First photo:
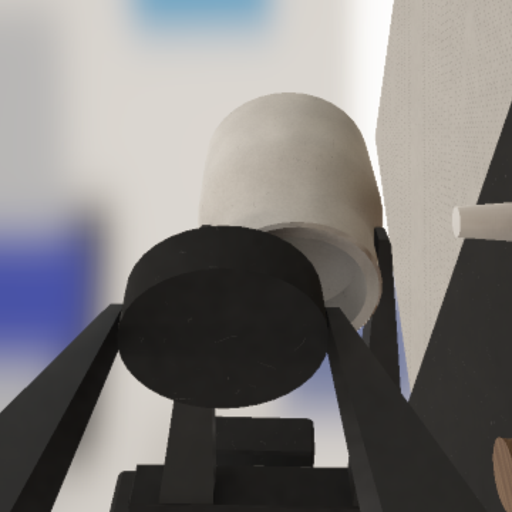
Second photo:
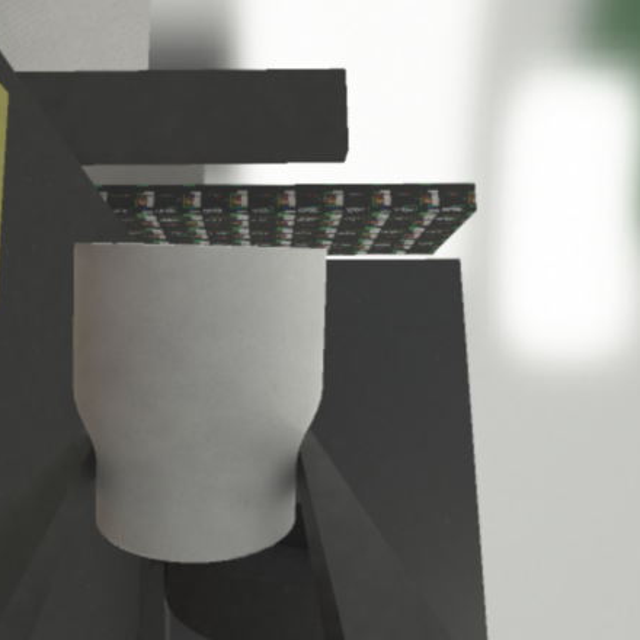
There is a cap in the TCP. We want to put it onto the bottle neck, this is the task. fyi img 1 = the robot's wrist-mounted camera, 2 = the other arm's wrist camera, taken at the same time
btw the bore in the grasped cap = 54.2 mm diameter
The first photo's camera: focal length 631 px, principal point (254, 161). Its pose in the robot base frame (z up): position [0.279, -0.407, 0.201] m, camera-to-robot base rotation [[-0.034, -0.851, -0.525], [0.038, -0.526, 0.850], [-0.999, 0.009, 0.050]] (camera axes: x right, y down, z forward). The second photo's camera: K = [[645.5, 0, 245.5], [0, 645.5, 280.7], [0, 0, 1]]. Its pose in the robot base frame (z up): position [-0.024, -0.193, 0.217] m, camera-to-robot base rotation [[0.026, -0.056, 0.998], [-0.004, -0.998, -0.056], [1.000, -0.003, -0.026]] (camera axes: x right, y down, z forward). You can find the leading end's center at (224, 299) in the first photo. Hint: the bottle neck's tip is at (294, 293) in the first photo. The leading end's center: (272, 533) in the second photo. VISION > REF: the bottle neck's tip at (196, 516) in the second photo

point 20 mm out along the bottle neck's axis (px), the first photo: (298, 345)
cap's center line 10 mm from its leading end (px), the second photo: (270, 570)
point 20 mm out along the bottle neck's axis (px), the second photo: (194, 588)
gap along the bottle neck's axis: 6 mm
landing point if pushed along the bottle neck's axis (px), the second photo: (273, 513)
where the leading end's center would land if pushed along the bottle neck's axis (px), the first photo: (225, 285)
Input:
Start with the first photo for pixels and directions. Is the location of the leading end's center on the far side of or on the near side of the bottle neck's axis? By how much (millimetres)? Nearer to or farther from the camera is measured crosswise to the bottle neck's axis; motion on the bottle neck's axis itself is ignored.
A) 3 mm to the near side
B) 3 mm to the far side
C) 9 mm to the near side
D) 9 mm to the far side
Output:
A
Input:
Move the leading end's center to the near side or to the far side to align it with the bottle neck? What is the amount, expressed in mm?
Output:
far side, 3 mm
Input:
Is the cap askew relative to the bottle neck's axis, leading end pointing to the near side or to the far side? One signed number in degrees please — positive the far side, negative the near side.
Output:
-2.8
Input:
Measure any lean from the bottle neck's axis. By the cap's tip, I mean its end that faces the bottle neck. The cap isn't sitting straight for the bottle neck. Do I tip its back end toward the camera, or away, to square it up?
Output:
Toward
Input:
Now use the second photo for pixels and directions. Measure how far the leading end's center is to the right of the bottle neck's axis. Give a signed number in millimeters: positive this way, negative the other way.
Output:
21
